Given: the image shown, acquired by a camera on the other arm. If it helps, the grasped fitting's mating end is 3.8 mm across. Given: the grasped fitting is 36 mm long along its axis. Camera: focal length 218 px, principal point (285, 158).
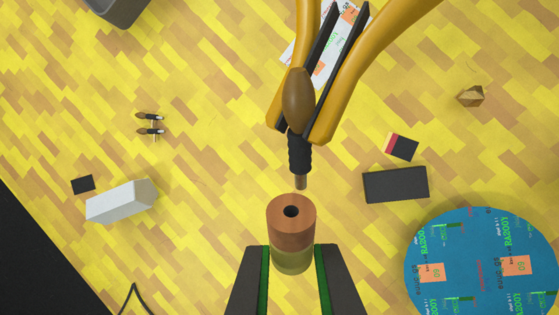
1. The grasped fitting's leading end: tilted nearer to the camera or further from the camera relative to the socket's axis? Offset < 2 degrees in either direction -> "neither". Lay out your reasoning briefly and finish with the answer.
Leading end at (300, 186)
30 mm back along its center line: (298, 95)
If it were straight, that would be at (303, 92)
The difference has a component of 2.6 px nearer to the camera
At about 1.53 px/mm, that's 2.6 / 1.53 = 1.7 mm
Its back end leans asin(1.7 / 30) = 3° that way, so its leading end points further from the camera
=> Further
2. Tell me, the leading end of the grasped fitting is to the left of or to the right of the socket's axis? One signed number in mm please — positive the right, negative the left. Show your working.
Leading end at (300, 186), socket at (291, 211)
Gap along the axis ≈ 0.7 mm
Pushed straight in, it lands at (300, 187)
Its miss has a component of 9.6 px to the right
Scale that way ≈ 3.33 px/mm
Offset = 9.6 / 3.33 = 2.9 mm
=> 2.9
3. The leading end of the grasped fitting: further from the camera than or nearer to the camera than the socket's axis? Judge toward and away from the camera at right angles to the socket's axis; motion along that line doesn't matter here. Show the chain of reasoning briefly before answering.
Leading end at (300, 186), socket at (291, 211)
Gap along the axis ≈ 0.7 mm
Pushed straight in, it lands at (300, 187)
Its miss has a component of 23.5 px further from the camera
Scale that way ≈ 2.46 px/mm
Offset = 23.5 / 2.46 = 9.6 mm
=> Further
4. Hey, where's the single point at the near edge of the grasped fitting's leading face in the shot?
(300, 190)
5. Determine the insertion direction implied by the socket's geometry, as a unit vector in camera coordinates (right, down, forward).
[0.02, 0.81, 0.59]
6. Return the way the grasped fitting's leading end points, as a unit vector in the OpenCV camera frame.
[0.06, 0.77, 0.63]
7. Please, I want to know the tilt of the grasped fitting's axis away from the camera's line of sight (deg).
43
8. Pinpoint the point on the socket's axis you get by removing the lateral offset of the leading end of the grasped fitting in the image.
(291, 209)
